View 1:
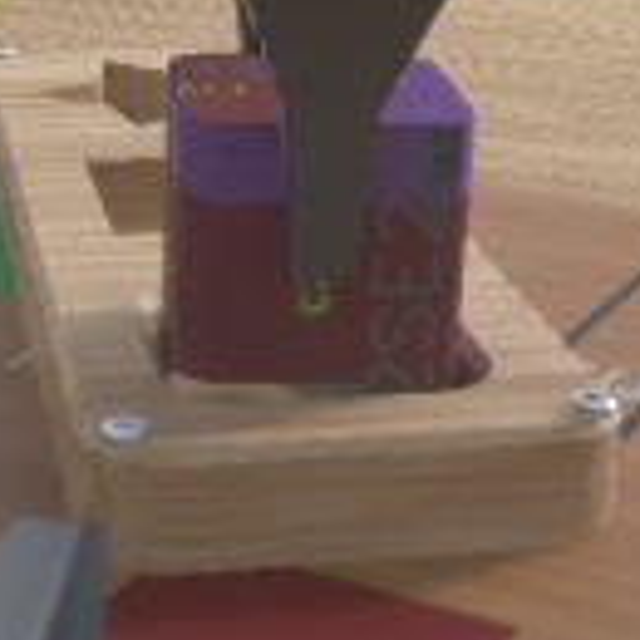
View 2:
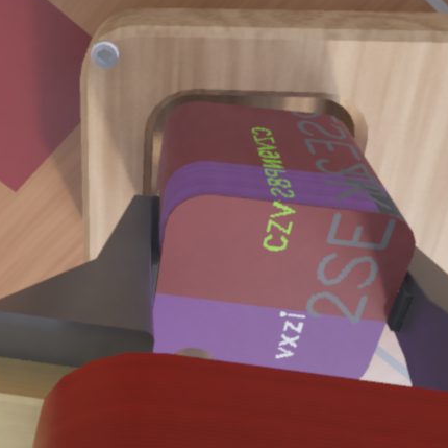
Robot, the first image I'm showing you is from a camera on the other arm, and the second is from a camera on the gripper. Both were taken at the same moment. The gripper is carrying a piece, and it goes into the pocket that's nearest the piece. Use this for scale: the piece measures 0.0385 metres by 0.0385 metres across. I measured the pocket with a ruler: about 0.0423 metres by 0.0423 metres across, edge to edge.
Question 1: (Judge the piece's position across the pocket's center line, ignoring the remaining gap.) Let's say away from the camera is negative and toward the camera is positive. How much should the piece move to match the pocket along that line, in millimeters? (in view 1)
-1 mm

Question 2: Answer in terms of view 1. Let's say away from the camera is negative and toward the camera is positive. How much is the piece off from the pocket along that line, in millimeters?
+1 mm

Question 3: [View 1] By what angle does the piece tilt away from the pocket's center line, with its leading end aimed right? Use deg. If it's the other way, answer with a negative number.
-1

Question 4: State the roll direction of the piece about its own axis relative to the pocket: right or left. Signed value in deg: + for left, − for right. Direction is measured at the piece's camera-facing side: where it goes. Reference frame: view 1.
4

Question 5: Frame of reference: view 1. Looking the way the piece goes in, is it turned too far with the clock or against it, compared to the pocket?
With it
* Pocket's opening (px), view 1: [307, 334]
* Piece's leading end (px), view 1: [303, 333]
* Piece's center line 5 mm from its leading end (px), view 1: [305, 299]
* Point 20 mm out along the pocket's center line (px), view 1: [311, 199]
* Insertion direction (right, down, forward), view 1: [-0.01, 0.93, 0.37]
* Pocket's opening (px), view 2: [247, 188]
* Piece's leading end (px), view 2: [244, 186]
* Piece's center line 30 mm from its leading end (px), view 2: [266, 277]
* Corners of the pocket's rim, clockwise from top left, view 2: [155, 96], [365, 103], [330, 270], [148, 259]
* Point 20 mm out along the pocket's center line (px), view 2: [260, 242]
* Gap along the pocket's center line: 1 mm
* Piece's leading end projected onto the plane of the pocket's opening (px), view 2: [244, 185]
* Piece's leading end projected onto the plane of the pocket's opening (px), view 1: [303, 337]

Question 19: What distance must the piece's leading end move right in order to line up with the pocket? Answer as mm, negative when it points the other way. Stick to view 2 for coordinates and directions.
1
